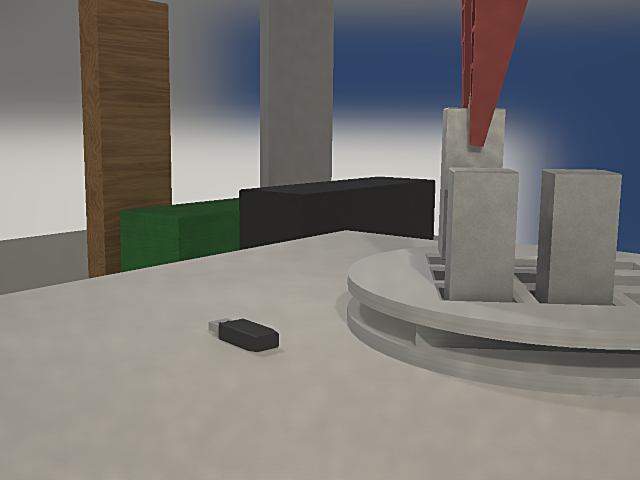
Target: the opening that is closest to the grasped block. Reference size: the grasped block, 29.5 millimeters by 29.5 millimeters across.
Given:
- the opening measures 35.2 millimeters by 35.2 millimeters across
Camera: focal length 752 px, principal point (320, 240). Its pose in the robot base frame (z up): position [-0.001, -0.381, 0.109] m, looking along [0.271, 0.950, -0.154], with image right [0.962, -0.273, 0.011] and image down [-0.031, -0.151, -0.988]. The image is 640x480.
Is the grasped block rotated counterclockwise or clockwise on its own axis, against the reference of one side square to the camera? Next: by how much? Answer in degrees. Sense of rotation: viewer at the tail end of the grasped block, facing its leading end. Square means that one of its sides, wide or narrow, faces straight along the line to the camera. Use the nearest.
Counterclockwise, 6.5°

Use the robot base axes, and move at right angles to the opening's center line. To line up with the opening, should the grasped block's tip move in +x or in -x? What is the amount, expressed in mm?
0 mm

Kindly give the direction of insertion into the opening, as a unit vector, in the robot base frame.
[0.00, 0.00, -1.00]

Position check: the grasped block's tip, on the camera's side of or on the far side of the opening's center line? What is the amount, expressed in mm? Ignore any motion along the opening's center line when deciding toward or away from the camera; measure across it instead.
Can't tell exactly from this view: somewhere between 3 mm to the camera's side and 9 mm to the far side. I'd look again from closer, or from another side.

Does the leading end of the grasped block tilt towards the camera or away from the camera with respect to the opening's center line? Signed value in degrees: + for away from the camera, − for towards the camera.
0.0

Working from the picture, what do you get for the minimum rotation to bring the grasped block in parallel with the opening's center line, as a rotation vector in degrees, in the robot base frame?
[0, 0, 0]
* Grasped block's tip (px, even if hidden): (466, 256)
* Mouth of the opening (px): (467, 274)
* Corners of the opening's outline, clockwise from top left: (432, 267), (494, 268), (504, 281), (436, 279)
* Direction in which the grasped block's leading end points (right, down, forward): [-0.01, 0.99, 0.15]
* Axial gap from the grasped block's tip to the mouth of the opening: 10 mm
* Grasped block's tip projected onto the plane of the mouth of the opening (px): (465, 273)
